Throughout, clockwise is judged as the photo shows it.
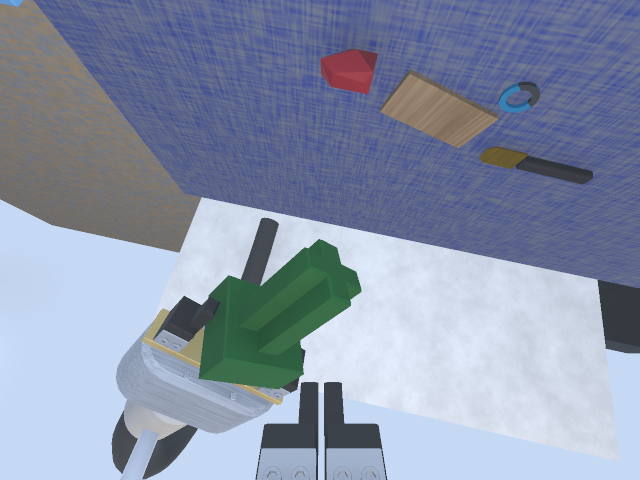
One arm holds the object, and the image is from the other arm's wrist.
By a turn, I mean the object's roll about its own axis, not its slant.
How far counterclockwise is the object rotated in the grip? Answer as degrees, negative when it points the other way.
17

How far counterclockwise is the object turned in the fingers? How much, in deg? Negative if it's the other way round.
17

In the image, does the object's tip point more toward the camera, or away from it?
Toward
